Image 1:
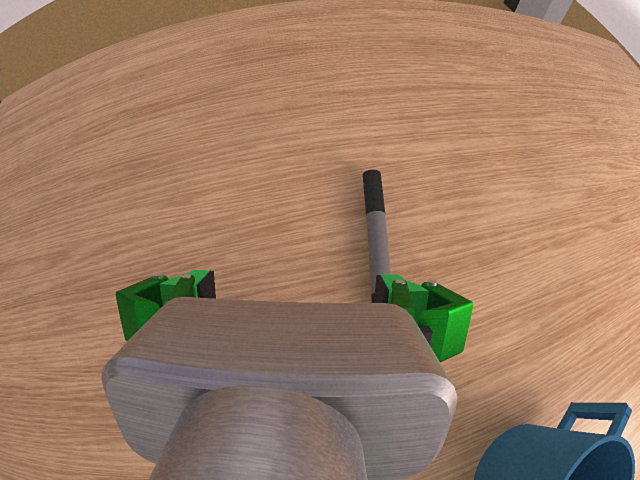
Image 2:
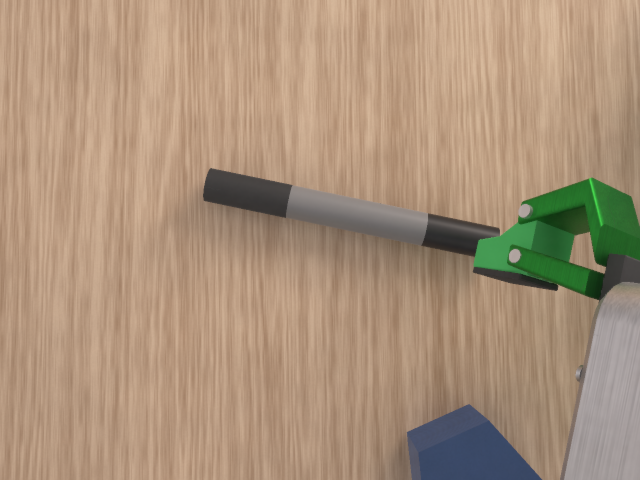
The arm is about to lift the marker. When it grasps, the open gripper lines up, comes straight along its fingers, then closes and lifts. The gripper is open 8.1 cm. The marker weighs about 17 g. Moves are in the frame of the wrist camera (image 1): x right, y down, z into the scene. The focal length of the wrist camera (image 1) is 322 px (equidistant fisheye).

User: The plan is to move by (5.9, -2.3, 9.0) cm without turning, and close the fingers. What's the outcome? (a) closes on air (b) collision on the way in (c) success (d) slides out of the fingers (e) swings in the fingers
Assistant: c

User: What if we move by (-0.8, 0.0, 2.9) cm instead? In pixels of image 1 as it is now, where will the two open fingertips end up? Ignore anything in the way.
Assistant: (217, 282) and (352, 286)

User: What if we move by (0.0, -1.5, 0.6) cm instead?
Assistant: (218, 260) and (372, 264)
